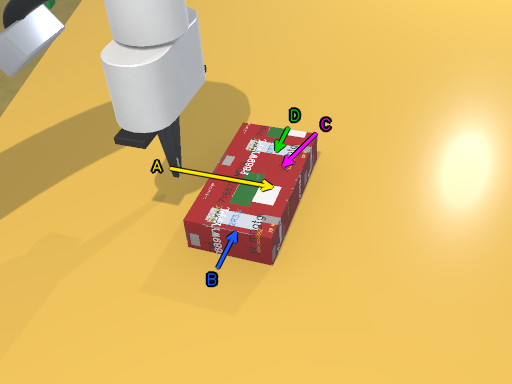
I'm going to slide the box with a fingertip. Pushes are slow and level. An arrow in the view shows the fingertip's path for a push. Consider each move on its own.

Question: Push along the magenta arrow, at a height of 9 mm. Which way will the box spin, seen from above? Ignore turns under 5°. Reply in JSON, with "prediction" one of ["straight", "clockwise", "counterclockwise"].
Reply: {"prediction": "straight"}

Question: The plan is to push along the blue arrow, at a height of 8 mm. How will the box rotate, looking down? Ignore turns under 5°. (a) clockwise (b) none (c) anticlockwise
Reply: b
